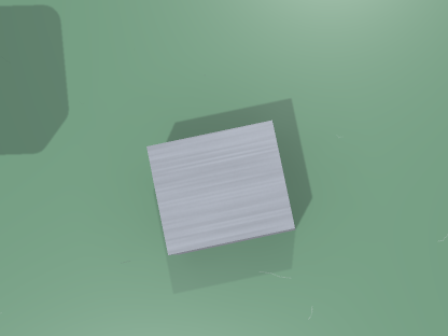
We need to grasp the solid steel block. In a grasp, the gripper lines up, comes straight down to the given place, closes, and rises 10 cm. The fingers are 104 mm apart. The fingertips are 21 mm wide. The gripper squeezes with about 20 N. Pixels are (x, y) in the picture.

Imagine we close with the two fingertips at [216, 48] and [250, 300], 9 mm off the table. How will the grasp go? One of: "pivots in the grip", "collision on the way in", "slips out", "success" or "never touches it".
success
